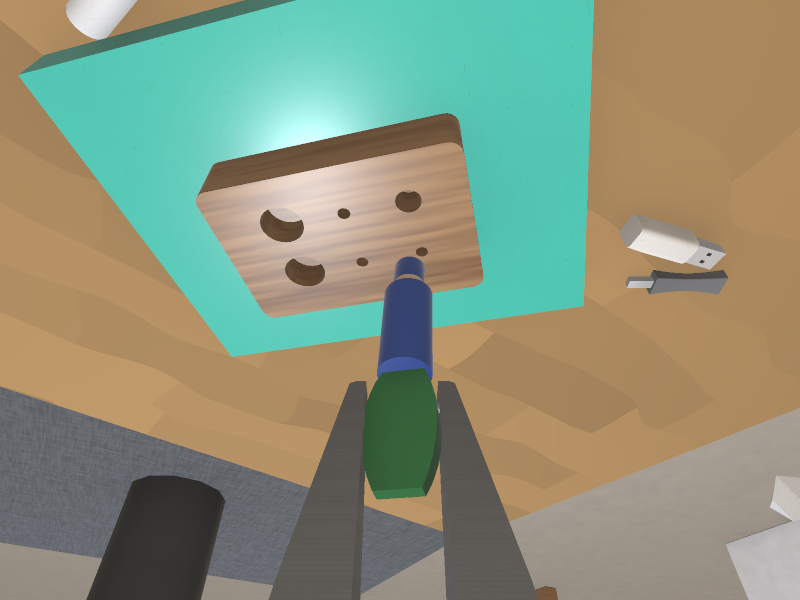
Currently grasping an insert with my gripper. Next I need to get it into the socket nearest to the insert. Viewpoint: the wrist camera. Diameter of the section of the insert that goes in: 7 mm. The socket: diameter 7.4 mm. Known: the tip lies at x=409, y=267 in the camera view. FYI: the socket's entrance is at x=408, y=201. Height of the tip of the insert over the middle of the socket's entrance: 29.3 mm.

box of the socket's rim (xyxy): [395, 190, 421, 212]
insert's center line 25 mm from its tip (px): x=406, y=347
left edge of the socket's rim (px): x=395, y=201
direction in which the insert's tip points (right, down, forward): [0.04, -0.68, 0.73]
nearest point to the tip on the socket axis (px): x=408, y=273
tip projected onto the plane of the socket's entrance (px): x=409, y=195

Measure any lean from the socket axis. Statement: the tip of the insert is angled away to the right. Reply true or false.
true

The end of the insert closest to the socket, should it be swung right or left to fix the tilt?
It should be swung left.

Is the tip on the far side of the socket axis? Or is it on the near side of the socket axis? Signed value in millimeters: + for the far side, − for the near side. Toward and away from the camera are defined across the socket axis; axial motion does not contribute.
-2

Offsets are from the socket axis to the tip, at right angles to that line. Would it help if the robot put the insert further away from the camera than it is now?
Yes

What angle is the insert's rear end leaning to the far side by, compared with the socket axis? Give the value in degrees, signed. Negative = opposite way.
-3

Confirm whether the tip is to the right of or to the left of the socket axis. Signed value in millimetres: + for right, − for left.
0
